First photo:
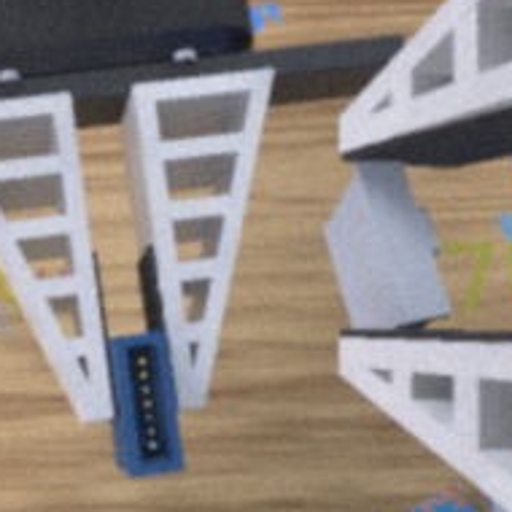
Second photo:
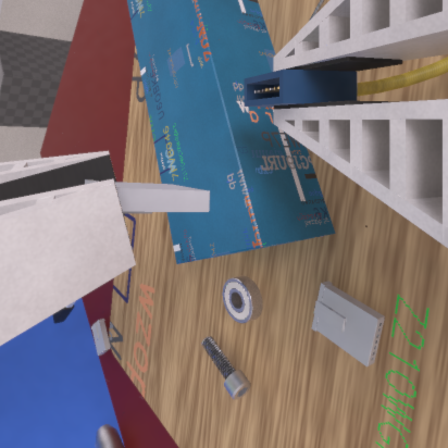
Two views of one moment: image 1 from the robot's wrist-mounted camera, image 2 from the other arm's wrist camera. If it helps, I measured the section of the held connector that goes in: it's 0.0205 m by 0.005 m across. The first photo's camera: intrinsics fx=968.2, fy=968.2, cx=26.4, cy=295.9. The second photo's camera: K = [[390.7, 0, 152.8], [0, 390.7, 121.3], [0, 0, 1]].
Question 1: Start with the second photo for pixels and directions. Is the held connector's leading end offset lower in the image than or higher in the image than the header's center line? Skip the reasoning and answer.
Lower

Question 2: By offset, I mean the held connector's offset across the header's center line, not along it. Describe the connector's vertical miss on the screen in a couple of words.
Too far down

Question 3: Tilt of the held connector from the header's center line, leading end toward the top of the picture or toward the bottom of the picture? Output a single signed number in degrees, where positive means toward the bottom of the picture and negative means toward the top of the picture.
5

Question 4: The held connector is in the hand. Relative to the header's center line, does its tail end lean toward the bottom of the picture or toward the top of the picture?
Up

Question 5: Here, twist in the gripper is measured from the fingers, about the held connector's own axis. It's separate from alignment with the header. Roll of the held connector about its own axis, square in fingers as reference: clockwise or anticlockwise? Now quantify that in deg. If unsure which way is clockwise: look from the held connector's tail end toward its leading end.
Anticlockwise, 13°

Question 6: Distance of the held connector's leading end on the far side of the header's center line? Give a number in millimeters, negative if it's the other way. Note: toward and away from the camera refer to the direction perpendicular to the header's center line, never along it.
-12.7

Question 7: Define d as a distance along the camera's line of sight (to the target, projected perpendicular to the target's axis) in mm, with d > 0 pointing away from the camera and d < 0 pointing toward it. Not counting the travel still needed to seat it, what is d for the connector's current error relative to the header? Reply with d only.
-12.7

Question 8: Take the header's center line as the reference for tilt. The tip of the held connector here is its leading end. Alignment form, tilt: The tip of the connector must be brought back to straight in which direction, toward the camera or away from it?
The tip must be brought back 12° toward the camera.

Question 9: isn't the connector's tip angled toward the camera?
no

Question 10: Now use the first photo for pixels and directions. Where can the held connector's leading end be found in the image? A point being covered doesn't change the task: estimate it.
(358, 290)

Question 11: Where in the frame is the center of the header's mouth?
(148, 403)

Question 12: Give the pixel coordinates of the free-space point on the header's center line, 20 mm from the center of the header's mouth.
(167, 407)

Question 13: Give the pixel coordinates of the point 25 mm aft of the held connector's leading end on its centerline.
(402, 235)

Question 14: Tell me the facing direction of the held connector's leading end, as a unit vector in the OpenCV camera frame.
[0.11, 0.27, 0.96]

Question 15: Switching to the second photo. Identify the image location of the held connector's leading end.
(189, 196)

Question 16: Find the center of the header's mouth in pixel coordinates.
(261, 89)

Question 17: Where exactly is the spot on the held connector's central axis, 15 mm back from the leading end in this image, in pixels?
(136, 195)

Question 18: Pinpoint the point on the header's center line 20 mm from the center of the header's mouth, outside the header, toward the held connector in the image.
(201, 88)

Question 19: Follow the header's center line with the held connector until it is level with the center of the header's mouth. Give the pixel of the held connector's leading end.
(286, 192)

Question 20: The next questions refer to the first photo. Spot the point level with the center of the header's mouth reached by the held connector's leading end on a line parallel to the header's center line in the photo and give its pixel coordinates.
(301, 304)
